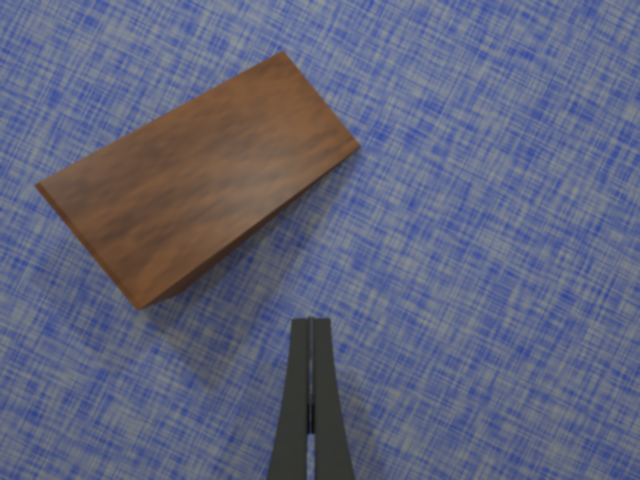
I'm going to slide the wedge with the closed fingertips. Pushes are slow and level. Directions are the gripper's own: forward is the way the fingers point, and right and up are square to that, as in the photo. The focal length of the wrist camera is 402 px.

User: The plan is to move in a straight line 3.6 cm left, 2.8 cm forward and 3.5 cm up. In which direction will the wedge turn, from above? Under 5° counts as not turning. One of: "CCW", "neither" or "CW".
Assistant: neither

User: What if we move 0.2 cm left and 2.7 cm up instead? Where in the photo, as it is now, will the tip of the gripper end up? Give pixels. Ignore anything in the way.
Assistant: (303, 278)

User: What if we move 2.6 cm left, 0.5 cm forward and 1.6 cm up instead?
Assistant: (236, 290)

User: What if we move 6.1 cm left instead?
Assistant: (140, 333)
